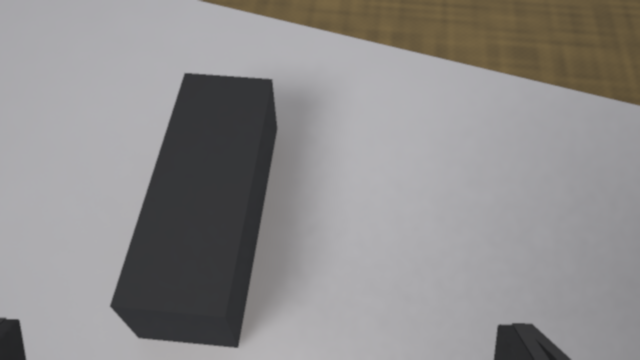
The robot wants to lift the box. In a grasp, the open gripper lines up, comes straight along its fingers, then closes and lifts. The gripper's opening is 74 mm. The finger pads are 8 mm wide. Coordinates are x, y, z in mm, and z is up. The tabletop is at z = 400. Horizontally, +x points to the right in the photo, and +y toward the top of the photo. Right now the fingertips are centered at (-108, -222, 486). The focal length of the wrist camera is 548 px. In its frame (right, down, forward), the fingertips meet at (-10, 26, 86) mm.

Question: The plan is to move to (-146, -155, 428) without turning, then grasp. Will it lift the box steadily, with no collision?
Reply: Yes.

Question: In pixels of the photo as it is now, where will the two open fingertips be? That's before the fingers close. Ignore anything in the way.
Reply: (48, 185) and (284, 187)

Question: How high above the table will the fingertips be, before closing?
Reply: 28 mm

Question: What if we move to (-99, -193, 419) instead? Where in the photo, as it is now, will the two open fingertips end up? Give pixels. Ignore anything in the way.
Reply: (190, 312) and (445, 314)
